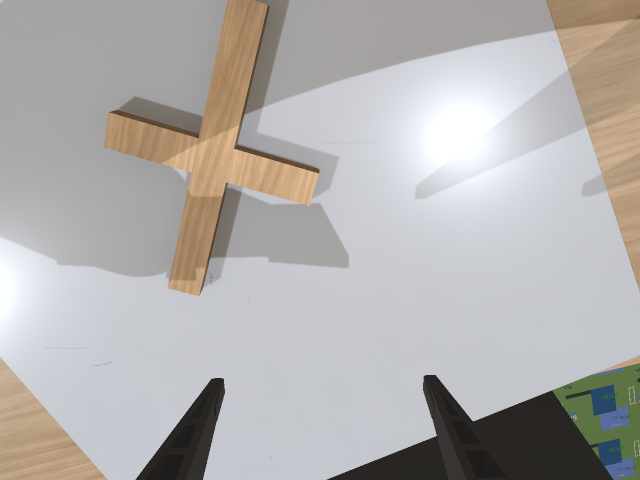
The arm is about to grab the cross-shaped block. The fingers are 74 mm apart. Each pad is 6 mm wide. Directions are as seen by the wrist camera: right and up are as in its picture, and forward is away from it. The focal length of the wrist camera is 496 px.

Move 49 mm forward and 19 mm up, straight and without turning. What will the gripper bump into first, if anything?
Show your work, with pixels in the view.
Path of the gripper's tip: (323, 383) to (322, 313)
Height above the table: 87 mm to 34 mm
Nothing is in the way.
Answer: Nothing
